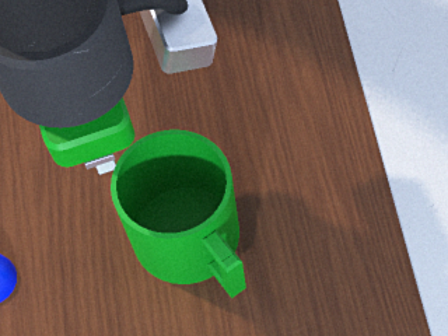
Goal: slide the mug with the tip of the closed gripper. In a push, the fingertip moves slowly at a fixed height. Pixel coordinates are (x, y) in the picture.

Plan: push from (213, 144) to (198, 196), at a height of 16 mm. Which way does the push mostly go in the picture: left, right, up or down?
down

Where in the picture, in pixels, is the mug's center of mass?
(185, 220)

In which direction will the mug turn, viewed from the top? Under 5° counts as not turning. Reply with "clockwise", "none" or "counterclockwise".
none
